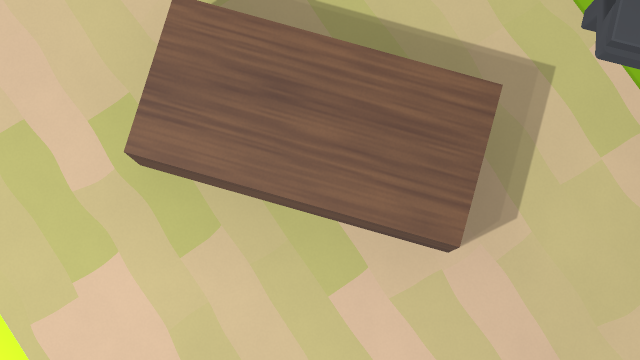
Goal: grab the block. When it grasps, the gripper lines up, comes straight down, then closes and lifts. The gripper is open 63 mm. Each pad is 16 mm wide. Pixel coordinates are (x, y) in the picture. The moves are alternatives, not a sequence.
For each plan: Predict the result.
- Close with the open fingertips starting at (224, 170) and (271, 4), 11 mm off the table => A finger hits the block on the way in.
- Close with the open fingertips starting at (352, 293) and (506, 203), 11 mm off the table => A finger catches its edge, and pushes it aside.
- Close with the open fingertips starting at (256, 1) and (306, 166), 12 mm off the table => A finger hits the block on the way in.
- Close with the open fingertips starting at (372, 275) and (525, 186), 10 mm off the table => It slips out as the fingers close.
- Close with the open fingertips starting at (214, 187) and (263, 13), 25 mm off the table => It's held firmly, and lifts cleanly.
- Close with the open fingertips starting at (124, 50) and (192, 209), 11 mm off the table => It slips out as the fingers close.
